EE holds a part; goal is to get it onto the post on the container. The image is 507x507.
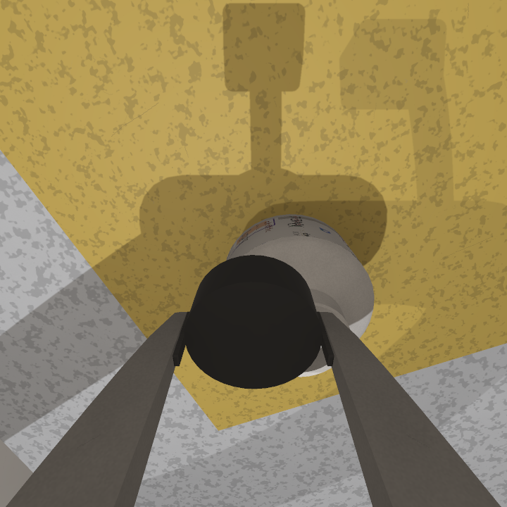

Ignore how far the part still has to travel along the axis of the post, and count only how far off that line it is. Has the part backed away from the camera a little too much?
No
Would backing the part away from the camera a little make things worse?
No
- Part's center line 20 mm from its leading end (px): x=253, y=338
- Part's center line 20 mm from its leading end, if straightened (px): x=253, y=337
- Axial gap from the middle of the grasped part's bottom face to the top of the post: 0.6 mm
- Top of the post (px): x=302, y=343
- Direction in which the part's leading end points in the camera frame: [0.01, -0.43, 0.90]
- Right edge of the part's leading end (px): x=312, y=301
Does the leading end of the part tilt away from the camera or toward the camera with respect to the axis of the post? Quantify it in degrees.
Toward, 1°
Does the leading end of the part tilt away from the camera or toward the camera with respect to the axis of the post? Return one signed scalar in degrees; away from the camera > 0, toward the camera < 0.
-1
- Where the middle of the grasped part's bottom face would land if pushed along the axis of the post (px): x=253, y=306
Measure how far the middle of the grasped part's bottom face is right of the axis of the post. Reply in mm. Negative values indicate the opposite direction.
-20.4
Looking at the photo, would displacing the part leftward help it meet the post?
No
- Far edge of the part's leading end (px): x=261, y=351
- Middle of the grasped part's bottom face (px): x=253, y=307
